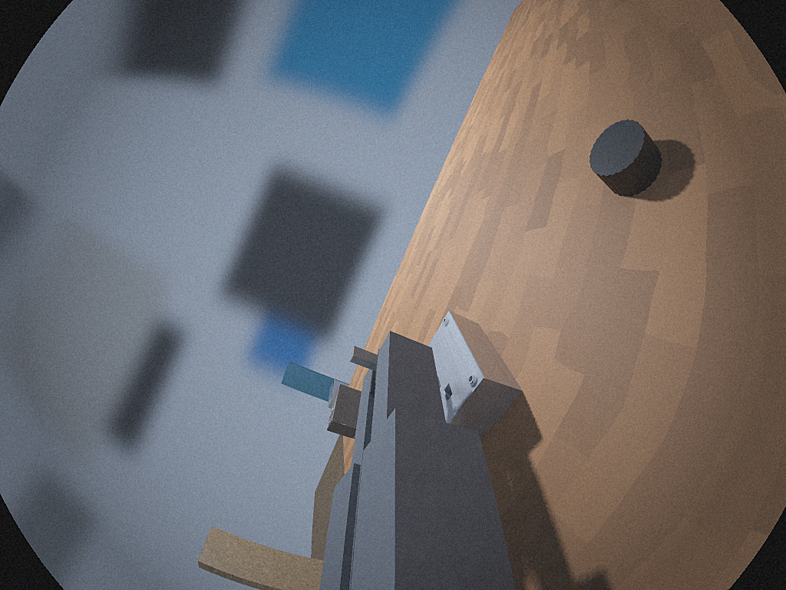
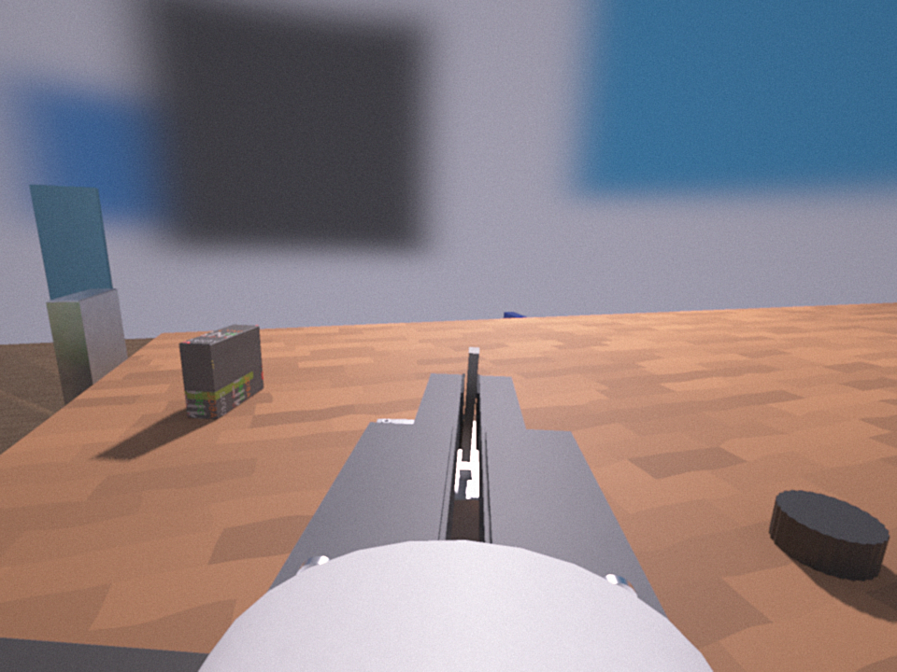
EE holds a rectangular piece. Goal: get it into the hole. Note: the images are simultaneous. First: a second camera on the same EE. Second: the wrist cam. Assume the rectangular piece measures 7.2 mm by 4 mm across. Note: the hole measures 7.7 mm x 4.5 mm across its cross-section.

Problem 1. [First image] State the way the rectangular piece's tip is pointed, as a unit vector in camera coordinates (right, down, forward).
[0.88, 0.39, 0.26]
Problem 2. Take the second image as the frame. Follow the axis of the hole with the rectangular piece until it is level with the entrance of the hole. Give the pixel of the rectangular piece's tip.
(465, 469)
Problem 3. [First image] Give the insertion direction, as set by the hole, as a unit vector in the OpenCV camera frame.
[0.90, 0.38, 0.20]
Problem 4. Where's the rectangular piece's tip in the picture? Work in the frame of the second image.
(465, 457)
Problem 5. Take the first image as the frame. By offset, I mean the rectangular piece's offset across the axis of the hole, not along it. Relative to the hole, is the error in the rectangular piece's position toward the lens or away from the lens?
Away from the lens
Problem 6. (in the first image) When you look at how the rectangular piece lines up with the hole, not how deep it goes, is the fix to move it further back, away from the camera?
No
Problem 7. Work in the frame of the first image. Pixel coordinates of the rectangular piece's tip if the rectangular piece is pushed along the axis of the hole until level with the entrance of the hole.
(446, 386)
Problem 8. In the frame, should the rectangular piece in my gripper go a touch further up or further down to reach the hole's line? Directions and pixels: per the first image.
down
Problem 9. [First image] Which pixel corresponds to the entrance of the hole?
(447, 392)
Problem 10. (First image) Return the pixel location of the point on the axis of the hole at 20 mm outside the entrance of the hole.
(412, 380)
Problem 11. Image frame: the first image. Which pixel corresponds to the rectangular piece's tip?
(437, 384)
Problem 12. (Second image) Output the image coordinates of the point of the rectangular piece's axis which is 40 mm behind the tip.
(473, 364)
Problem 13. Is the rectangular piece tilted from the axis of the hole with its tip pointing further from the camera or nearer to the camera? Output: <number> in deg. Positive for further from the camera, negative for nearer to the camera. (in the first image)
3
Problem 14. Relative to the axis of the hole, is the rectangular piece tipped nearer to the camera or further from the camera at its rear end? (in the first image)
nearer
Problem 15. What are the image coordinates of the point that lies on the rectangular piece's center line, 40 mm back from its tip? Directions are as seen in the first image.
(364, 358)
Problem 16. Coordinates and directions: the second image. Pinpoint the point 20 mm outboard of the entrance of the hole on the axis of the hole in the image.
(467, 428)
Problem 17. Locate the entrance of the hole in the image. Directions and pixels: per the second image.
(465, 474)
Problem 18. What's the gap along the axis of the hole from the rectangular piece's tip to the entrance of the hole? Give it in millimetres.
5 mm
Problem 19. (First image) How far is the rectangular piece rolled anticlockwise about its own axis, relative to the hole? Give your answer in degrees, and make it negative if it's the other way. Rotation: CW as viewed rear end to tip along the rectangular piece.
-4
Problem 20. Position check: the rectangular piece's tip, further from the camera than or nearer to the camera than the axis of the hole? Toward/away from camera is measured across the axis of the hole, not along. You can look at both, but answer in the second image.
further
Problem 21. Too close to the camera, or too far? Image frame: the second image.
Too far.
